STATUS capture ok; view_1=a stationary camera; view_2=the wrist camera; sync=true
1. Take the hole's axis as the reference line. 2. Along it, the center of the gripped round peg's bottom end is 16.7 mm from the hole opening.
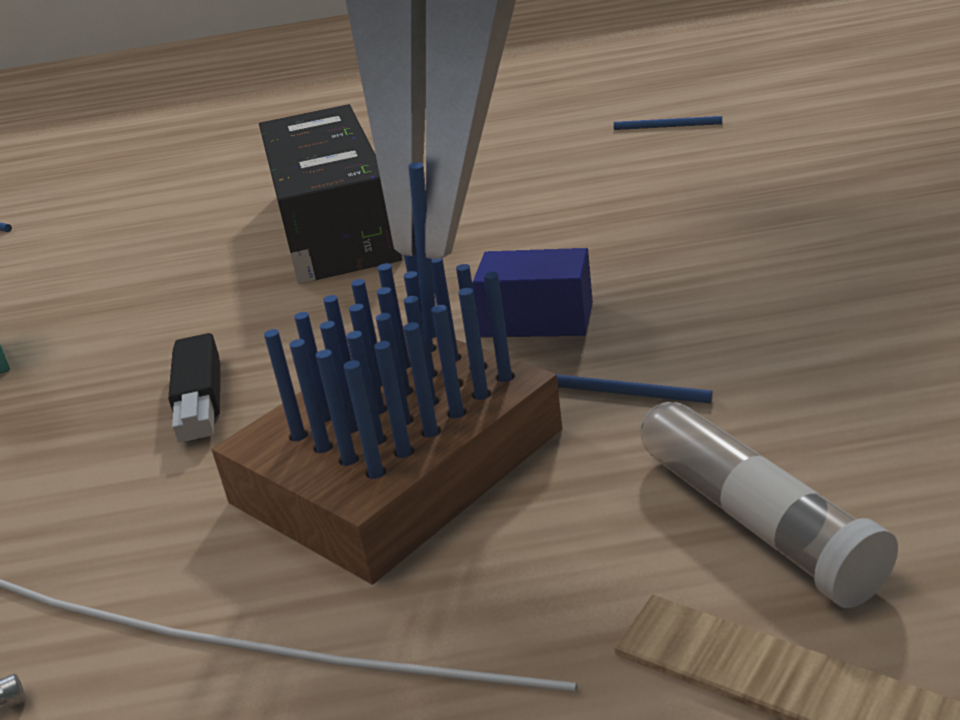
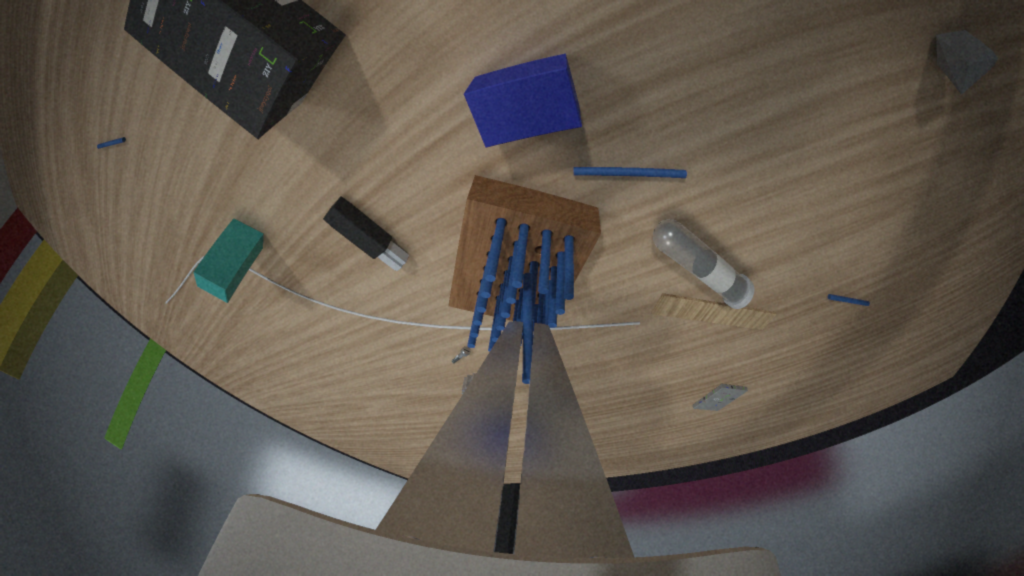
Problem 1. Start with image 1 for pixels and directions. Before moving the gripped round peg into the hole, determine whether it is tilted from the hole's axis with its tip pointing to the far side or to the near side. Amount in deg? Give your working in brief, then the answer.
Tip at (431, 334)
50 mm back along its center line: (417, 176)
If it were straight, that would be at (402, 176)
The difference has a component of 2.4 px to the near side
At about 1.36 px/mm, that's 2.4 / 1.36 = 1.8 mm
Its tail end leans asin(1.8 / 50) = 2° that way, so its tip points to the far side
=> 2° to the far side

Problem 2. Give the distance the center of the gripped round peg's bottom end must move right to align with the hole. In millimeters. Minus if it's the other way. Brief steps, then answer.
Tip at (431, 334), hole at (454, 383)
Gap along the axis ≈ 16.7 mm
Pushed straight in, it lands at (439, 382)
Its miss has a component of 14.4 px left
Scale that way ≈ 3.32 px/mm
Offset = 14.4 / 3.32 = 4.3 mm
=> 4.3

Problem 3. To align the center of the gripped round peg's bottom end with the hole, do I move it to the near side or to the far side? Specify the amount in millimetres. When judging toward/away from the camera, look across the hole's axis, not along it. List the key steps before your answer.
Image 1: tip at (431, 334), hole at (454, 383)
Image 2: tip at (527, 275), hole at (540, 250)
Let g be the gap along the axis, d the offset away from image 1's camera, and s the offset to the right in image 1
s ≈ -4.3 mm
In image 1 it looks 15.3 mm out along the axis: 0.85 g + 0.53 d = 15.3
In image 2 it looks 11.9 mm out along the axis: 0.69 g - 0.59 d - 0.42 s = 11.9
Solving: g = 16.6 mm, d = 2.3 mm
=> 2.3 mm to the near side

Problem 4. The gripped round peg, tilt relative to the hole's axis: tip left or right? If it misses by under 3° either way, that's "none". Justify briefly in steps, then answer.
Tip at (431, 334)
50 mm back along its center line: (417, 176)
If it were straight, that would be at (402, 176)
The difference has a component of 13.9 px right
At about 3.71 px/mm, that's 13.9 / 3.71 = 3.7 mm
Its tail end leans asin(3.7 / 50) = 4° that way, so its tip points left
=> Left
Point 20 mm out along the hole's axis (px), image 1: (444, 326)
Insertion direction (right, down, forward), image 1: [0.13, 0.85, 0.52]
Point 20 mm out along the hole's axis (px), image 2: (537, 281)
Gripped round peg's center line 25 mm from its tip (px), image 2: (527, 320)
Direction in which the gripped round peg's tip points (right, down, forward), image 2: [0.02, -0.75, 0.66]
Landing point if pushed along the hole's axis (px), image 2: (530, 250)
